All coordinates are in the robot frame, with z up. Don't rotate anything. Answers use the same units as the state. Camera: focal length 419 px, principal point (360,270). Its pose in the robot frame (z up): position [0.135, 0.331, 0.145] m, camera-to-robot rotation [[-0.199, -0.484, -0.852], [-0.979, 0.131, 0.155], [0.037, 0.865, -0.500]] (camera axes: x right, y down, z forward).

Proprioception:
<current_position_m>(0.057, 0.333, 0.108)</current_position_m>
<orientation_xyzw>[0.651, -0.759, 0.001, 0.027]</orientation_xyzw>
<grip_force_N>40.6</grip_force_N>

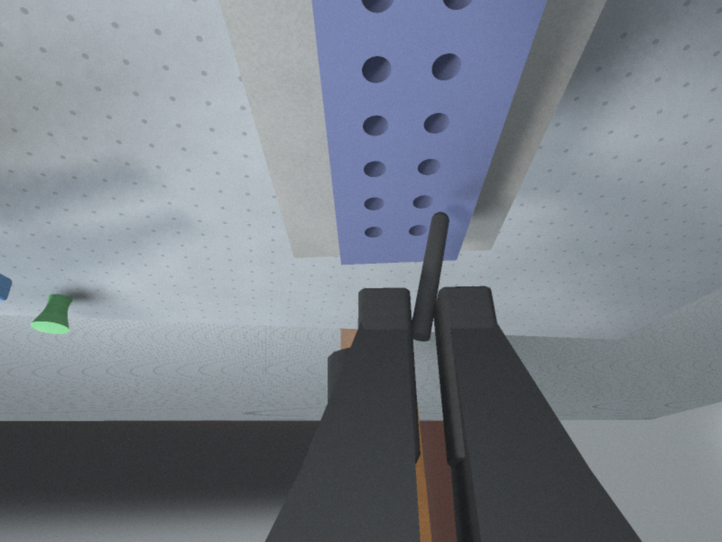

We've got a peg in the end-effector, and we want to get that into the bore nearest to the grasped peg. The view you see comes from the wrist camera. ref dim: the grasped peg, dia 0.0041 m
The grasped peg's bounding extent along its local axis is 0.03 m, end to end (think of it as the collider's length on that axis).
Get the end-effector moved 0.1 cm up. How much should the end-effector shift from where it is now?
(0.000, 0.000, 0.001)
